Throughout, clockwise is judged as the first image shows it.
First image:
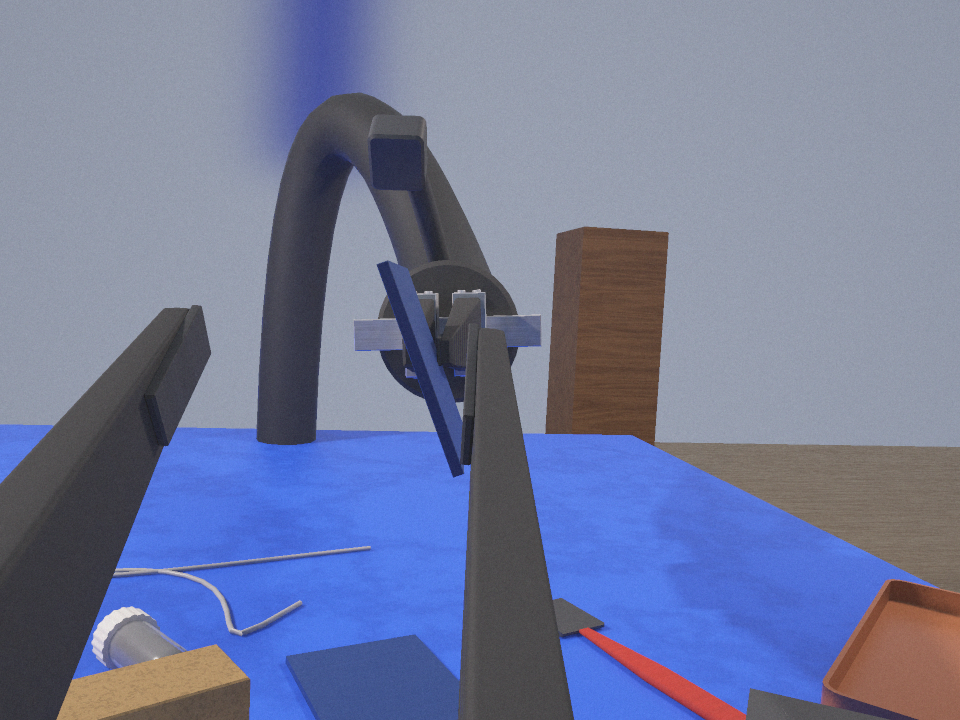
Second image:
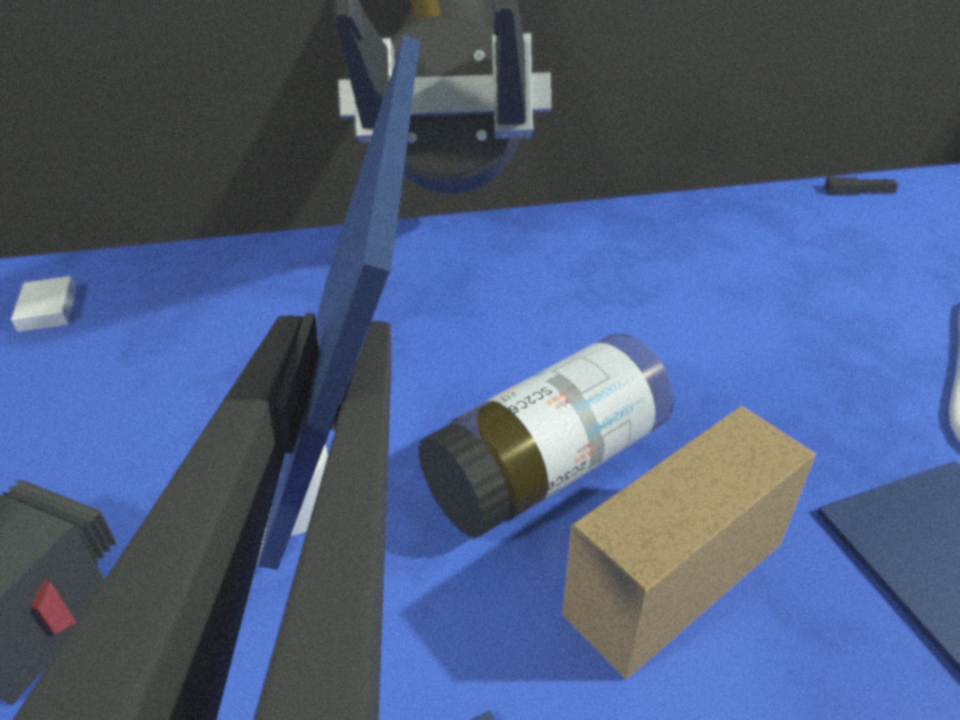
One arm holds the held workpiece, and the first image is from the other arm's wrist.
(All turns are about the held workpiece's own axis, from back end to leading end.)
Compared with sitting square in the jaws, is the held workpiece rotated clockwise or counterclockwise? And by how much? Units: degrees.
18 deg counterclockwise
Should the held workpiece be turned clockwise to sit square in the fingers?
yes
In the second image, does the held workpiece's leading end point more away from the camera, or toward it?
away
